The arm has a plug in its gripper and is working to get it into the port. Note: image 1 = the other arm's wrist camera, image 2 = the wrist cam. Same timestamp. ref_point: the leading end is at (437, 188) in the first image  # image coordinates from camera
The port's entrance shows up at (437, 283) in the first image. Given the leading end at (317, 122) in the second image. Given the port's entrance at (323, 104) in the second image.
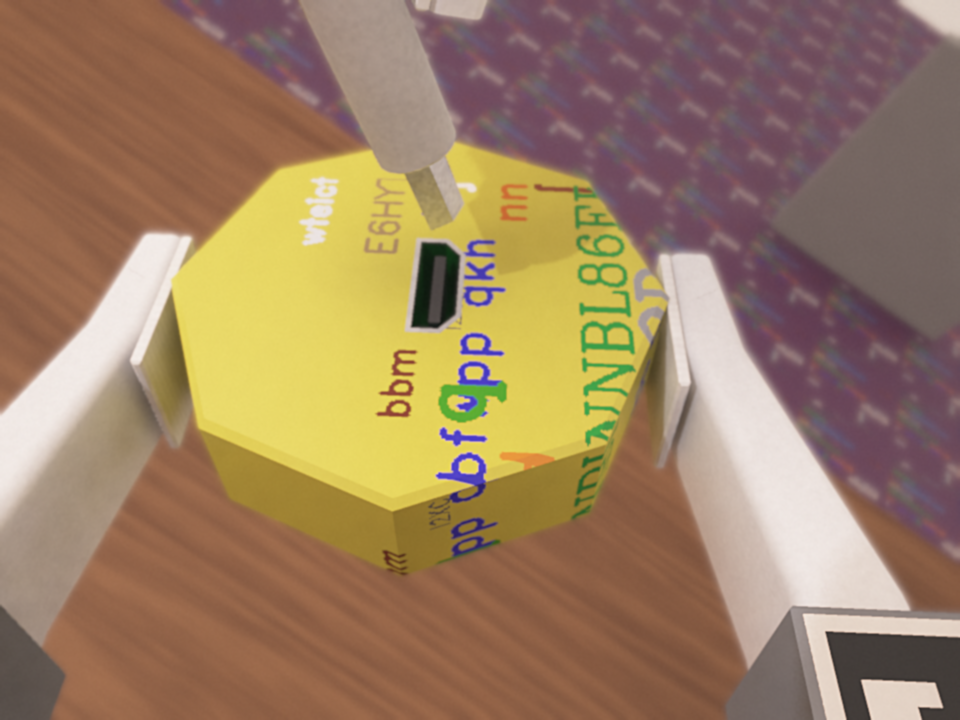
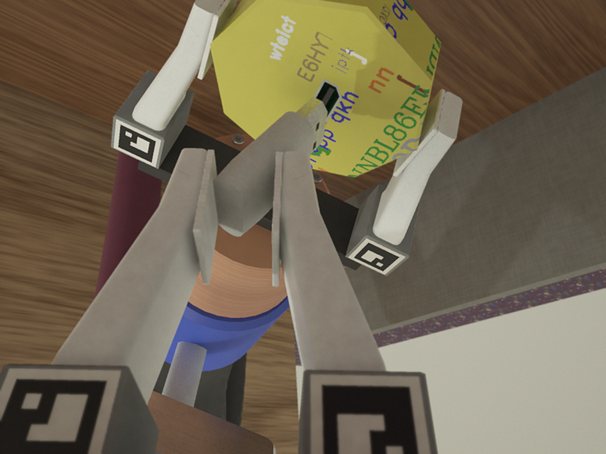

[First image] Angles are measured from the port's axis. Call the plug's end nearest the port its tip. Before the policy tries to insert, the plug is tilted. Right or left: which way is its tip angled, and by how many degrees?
Right, 18 degrees

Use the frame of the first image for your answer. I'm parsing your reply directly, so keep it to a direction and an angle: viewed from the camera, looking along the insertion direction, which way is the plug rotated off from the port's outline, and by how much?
counterclockwise 17°

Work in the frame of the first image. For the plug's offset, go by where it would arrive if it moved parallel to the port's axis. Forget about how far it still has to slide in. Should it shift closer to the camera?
Yes

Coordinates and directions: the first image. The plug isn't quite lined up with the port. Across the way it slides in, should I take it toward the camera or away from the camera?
toward

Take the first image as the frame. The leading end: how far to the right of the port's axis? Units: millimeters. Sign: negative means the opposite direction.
0

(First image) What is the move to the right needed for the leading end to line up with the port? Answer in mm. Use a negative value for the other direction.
0

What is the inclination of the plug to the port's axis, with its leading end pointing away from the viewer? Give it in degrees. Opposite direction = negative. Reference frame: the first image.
-1

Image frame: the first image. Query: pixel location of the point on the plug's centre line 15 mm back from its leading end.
(388, 76)

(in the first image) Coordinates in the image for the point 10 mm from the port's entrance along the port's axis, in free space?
(434, 221)

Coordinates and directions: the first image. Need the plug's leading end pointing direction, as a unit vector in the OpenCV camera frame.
[0.30, 0.61, 0.74]

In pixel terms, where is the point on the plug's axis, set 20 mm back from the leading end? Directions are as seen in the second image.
(269, 168)

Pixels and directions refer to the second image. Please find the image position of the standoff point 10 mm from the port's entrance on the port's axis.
(312, 130)

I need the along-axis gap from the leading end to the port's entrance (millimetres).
11 mm

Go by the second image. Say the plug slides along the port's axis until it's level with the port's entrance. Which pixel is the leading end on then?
(329, 93)

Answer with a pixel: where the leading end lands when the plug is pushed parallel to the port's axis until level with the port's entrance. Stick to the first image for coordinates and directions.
(439, 258)
